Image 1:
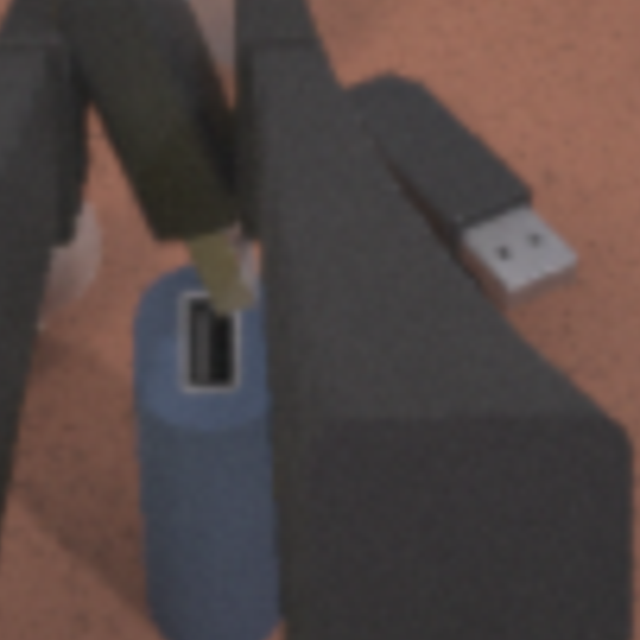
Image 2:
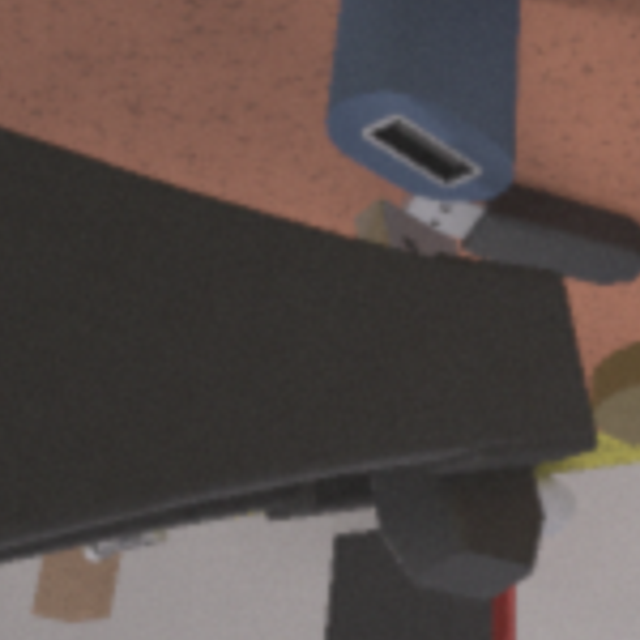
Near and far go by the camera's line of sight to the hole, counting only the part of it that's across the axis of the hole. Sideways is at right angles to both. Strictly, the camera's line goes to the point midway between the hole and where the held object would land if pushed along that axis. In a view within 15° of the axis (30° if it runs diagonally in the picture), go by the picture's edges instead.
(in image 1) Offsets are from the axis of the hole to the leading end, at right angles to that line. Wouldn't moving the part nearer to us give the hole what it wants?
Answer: Yes
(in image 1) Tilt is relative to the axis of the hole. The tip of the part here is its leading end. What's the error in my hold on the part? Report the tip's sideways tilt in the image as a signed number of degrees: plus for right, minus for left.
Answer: 16.9°
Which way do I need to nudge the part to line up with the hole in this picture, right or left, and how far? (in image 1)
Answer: Left, 3.0 mm
